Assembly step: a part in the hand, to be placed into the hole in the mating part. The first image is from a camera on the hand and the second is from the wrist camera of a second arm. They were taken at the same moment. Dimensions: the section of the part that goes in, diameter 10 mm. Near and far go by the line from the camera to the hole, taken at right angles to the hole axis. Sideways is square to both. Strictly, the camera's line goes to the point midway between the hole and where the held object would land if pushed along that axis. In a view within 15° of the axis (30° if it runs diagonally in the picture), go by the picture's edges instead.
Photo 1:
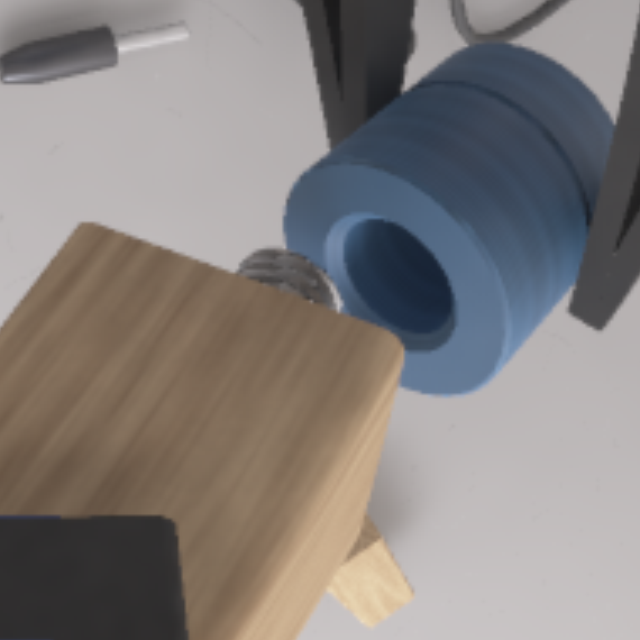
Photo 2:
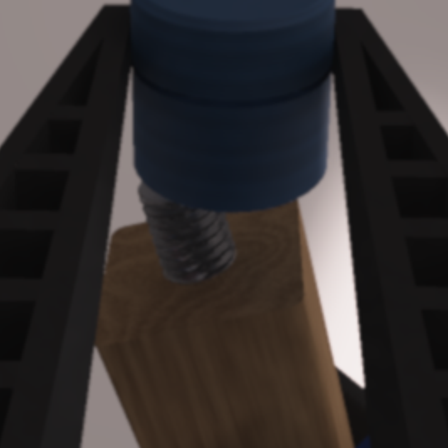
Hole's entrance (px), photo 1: x=388, y=284
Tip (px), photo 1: x=291, y=290
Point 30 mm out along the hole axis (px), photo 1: x=137, y=511
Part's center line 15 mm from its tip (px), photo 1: x=213, y=412
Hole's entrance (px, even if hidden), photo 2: x=230, y=160
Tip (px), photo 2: x=173, y=179
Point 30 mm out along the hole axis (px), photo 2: x=227, y=357
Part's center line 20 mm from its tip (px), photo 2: x=214, y=308
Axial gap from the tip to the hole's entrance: 4.3 mm
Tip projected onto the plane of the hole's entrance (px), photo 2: x=173, y=149
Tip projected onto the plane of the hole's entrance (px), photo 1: x=321, y=264
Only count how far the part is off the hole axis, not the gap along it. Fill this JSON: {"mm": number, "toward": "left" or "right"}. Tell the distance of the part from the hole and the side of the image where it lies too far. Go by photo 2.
{"mm": 6.9, "toward": "left"}
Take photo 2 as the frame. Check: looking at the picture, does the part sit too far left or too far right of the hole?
Too far left
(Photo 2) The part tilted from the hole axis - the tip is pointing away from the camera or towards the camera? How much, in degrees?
2° away
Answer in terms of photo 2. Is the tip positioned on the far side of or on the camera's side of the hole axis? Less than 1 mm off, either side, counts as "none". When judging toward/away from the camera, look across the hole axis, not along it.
Far side
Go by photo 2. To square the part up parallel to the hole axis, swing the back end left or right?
Left
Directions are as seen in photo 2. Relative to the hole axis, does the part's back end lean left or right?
Right
